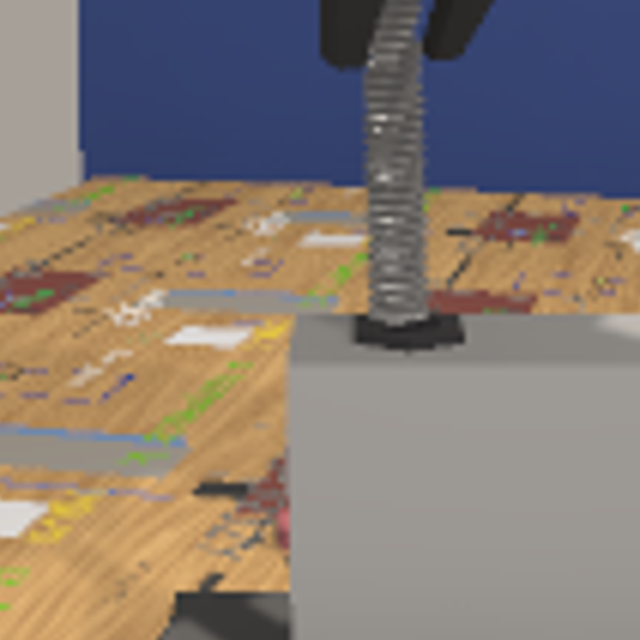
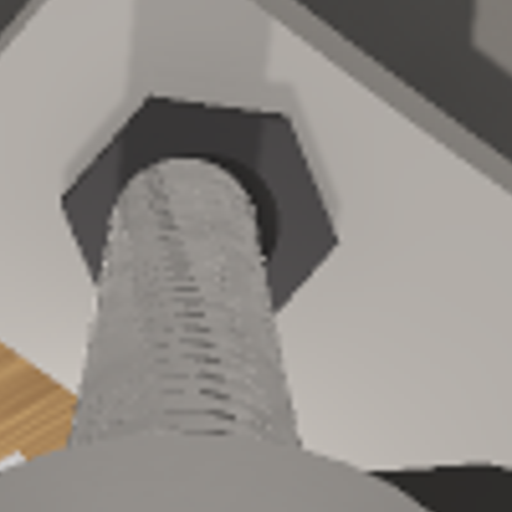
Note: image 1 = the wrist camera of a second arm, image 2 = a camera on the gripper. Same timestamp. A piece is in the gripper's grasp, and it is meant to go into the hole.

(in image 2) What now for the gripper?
Shift the piece 1 mm right and 1 mm away from the camera. Then guide it straight in.
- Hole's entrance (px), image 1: x=407, y=322
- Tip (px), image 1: x=398, y=316
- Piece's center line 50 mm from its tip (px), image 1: x=391, y=55
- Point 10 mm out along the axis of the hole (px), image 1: x=408, y=271
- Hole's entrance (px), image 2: x=201, y=226
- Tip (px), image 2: x=183, y=221
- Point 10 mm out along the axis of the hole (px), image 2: x=206, y=264
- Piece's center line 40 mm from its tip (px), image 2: x=183, y=422
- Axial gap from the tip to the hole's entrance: 1 mm
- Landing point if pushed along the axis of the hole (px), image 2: x=183, y=216
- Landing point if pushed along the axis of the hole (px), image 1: x=398, y=323
